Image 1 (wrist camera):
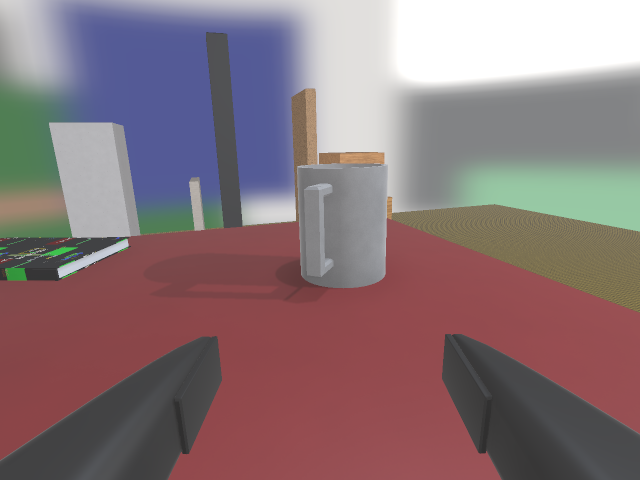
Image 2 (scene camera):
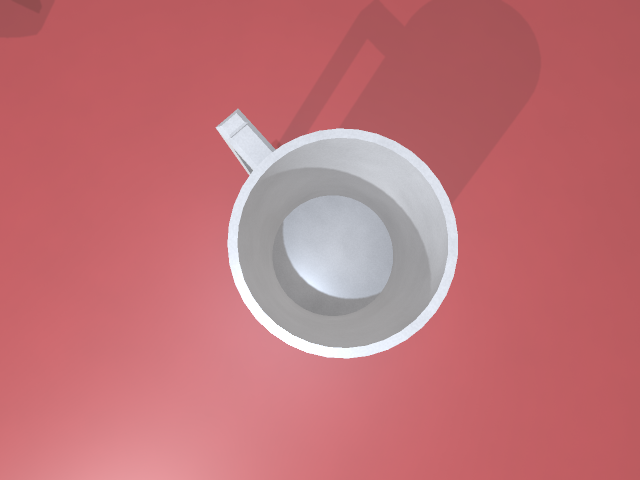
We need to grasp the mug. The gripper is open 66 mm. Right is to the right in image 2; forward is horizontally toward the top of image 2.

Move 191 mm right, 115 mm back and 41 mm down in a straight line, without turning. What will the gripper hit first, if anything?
The table
